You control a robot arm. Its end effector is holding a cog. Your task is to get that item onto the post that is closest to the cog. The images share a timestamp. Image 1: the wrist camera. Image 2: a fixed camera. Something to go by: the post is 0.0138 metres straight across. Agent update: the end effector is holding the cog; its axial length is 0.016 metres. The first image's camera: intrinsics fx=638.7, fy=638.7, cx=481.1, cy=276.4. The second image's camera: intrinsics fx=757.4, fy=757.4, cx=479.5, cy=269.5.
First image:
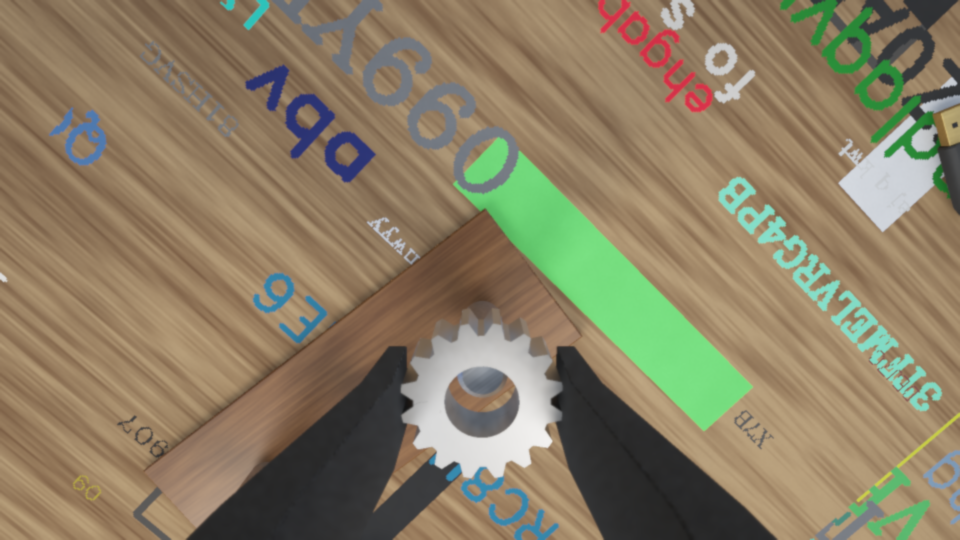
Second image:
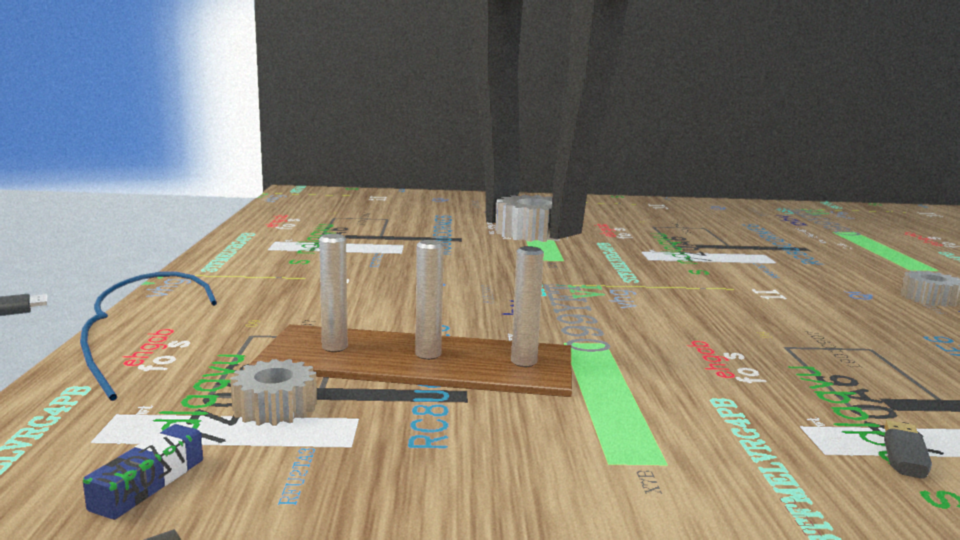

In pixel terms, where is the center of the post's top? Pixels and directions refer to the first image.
(482, 375)
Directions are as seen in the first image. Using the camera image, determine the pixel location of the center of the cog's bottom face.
(481, 379)
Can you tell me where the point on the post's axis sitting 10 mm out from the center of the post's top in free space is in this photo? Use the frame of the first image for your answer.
(482, 388)
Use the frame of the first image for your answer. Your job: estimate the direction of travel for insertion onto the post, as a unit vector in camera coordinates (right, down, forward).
[0.00, -0.18, 0.98]
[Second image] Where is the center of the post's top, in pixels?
(530, 248)
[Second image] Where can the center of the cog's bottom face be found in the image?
(532, 232)
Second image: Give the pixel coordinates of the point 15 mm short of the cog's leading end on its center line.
(534, 203)
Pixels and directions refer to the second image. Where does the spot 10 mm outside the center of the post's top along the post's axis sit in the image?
(531, 229)
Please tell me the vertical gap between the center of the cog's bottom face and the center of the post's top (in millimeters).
8.0 mm
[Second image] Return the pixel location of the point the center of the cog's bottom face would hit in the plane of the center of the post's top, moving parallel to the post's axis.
(532, 248)
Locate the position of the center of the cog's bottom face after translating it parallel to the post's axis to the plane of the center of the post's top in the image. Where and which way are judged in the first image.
(481, 369)
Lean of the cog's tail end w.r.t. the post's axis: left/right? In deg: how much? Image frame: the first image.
0°
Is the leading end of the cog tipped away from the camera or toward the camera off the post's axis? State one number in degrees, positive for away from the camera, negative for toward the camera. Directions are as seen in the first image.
0
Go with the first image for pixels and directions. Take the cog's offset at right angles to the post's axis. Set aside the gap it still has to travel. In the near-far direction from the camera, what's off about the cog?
It's too near the camera.
